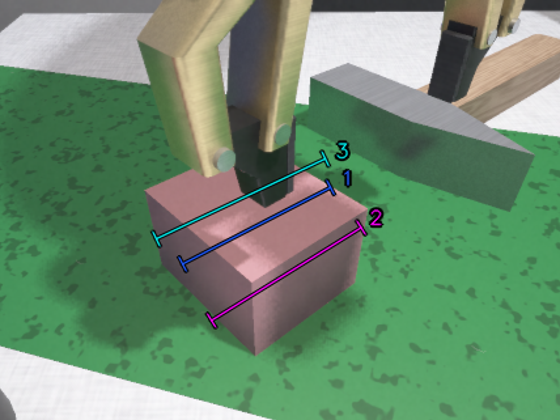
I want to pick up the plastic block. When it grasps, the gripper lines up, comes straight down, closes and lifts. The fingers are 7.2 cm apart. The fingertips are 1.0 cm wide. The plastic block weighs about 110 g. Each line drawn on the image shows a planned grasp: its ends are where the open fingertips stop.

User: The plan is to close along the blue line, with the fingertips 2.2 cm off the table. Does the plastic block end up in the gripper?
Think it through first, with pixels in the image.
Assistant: Open fingertips: (182, 264) and (330, 187)
Way in: clear.
The fingers overlap it by 1.6 cm from their tips.
Width at the pads: 5.1 cm
Once gripped, the pads press on it head-on.
Weight: about 110 g
Center of mass: (255, 239), 0.3 cm horizontally from the middle of where it's gripped
The pads can hold that.
Answer: Yes
